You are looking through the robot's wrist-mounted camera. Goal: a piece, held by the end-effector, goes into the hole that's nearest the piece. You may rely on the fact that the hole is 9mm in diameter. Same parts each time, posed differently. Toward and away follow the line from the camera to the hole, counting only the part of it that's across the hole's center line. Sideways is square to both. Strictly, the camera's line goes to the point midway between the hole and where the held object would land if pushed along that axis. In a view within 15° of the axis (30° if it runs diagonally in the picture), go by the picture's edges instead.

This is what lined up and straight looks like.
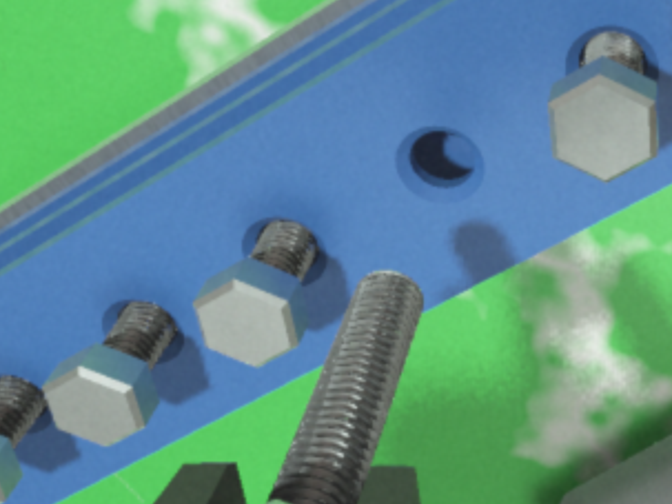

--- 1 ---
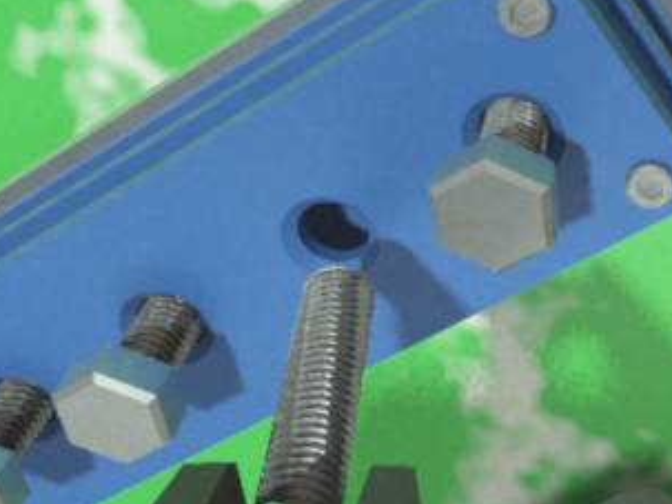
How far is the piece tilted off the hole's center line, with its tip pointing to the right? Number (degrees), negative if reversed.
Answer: -7
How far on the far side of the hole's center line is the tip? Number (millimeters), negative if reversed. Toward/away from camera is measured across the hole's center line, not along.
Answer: -3
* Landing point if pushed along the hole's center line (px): [366, 229]

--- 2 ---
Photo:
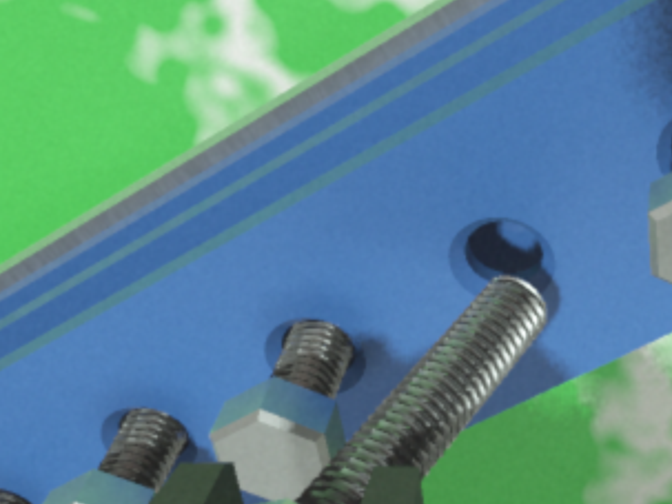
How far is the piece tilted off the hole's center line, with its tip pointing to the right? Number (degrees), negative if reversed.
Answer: 21
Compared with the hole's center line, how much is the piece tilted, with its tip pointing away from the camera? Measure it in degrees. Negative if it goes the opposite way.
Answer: -6
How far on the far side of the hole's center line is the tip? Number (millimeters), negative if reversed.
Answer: 2
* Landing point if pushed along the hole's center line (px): [523, 279]

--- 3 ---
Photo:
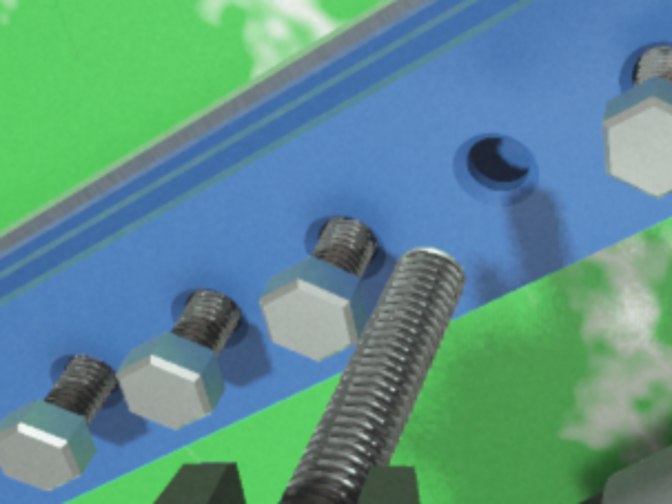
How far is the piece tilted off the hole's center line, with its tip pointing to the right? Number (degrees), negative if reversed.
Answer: 3
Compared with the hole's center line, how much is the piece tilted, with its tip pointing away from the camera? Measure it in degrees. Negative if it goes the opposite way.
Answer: -6
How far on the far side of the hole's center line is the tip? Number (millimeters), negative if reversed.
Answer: -8
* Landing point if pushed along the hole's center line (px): [491, 119]

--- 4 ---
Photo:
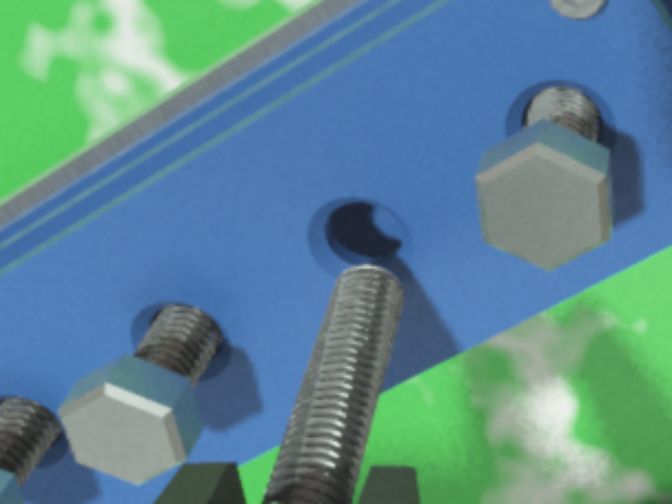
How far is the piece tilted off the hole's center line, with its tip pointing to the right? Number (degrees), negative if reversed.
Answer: -4
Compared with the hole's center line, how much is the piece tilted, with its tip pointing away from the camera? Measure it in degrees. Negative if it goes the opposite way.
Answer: -1
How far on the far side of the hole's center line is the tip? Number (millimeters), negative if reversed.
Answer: 3
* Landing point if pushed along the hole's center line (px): [378, 272]

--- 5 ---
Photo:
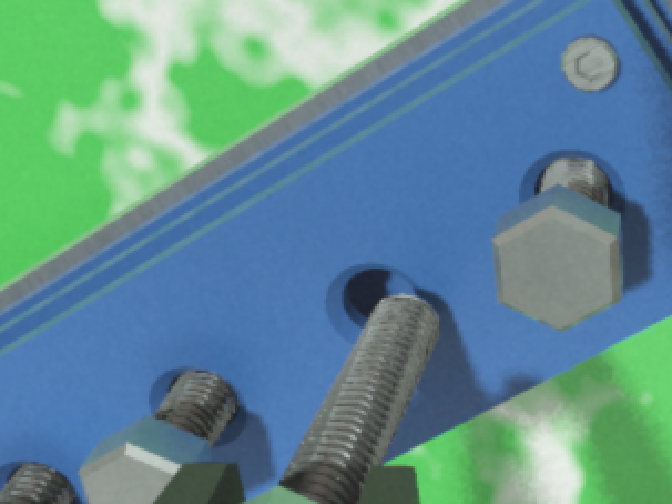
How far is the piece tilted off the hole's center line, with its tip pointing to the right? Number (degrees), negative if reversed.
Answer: 2
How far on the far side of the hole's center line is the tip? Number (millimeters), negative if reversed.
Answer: -2
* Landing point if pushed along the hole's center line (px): [414, 305]

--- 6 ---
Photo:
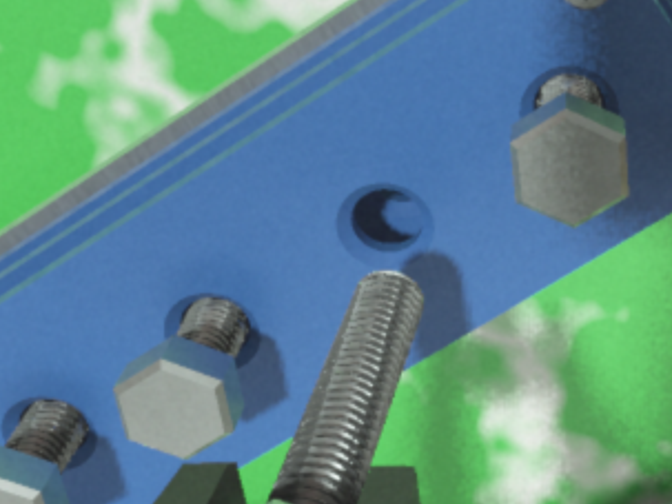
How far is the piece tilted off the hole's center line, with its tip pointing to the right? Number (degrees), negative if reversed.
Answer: 4
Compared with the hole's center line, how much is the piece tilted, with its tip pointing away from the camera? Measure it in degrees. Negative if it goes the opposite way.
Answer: -7
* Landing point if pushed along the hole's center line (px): [408, 230]

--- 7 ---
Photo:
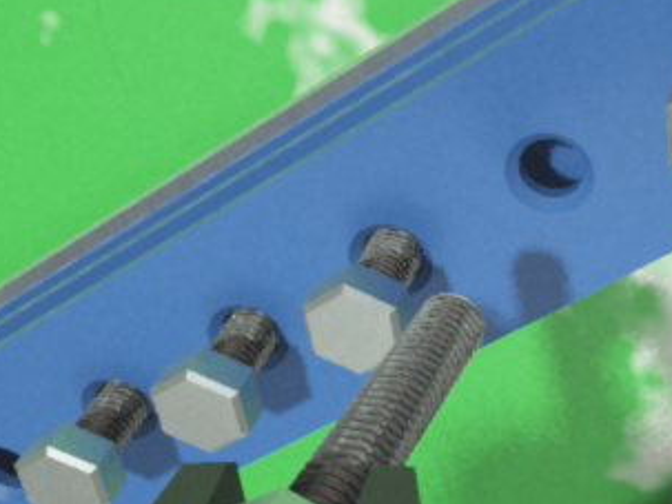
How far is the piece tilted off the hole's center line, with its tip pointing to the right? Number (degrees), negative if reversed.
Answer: 8
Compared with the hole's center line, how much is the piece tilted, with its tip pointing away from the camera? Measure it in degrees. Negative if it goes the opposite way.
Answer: 1
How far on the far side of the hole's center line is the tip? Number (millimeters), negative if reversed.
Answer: 6
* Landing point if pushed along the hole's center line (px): [505, 197]
